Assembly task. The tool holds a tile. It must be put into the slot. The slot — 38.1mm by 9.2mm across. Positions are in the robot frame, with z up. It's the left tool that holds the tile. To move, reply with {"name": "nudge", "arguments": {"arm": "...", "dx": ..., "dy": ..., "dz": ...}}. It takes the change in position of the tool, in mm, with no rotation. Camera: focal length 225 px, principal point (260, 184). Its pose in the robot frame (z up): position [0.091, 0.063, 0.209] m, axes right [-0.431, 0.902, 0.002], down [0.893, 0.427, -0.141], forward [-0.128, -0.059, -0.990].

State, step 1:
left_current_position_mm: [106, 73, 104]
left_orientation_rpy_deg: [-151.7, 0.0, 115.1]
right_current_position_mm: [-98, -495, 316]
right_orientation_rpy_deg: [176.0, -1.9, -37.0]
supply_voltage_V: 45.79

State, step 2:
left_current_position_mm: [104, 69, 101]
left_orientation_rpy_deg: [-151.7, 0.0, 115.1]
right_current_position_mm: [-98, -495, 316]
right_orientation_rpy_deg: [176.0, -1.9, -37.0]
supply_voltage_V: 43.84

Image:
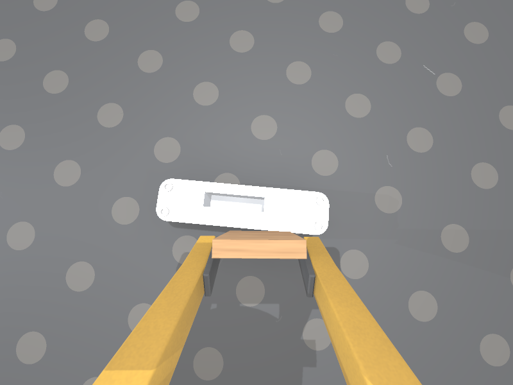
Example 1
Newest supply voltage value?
43.84 V
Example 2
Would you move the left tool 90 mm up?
{"name": "nudge", "arguments": {"arm": "left", "dx": 0, "dy": 0, "dz": 90}}
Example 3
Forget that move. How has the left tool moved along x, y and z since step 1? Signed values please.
[-2, -4, -3]
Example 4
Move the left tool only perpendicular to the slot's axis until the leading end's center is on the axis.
{"name": "nudge", "arguments": {"arm": "left", "dx": -12, "dy": -24, "dz": 0}}
